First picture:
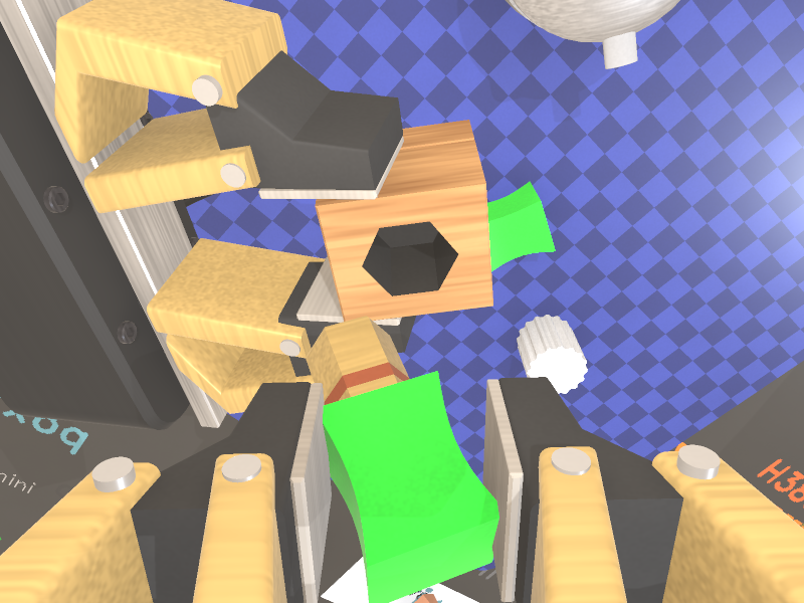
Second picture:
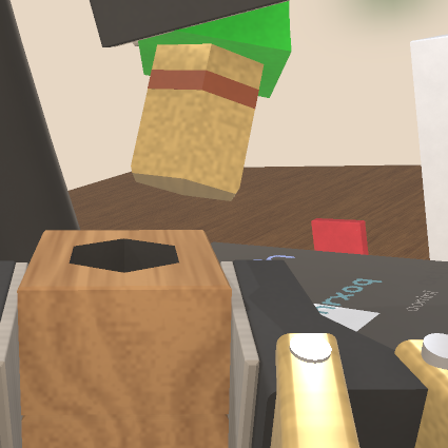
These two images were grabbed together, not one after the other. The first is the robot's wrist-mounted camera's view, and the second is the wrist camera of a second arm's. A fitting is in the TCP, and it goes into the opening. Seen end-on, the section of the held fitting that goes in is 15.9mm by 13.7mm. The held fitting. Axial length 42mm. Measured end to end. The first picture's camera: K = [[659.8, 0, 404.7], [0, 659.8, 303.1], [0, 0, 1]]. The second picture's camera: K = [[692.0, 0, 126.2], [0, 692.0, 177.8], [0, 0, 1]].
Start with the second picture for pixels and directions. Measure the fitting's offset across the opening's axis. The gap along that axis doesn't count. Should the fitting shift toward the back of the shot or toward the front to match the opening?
Toward the back
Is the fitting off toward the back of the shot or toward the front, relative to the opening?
Toward the front
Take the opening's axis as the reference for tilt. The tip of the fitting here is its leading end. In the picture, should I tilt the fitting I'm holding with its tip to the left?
No
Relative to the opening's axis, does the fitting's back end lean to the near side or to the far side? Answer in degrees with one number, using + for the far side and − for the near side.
18
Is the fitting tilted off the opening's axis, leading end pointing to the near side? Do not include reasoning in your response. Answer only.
Yes
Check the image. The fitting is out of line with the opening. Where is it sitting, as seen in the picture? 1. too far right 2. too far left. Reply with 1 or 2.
1
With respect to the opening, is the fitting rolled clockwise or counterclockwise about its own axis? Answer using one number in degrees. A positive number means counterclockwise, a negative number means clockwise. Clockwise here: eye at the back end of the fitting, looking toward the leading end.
-7
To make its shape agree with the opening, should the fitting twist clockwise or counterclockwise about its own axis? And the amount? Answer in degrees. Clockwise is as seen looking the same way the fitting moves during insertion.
7° counterclockwise
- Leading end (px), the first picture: (347,343)
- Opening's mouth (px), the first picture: (410,260)
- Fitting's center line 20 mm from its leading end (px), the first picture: (384,436)
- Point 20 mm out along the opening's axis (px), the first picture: (414,330)
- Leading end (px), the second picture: (183,187)
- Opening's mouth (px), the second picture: (124,254)
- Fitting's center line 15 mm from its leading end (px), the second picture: (206,77)
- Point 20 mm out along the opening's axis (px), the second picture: (123,121)
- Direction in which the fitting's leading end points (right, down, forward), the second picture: [-0.21, 0.97, -0.14]
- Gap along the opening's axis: 13 mm
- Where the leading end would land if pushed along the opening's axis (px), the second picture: (182,281)
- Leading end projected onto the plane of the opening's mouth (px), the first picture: (349,300)
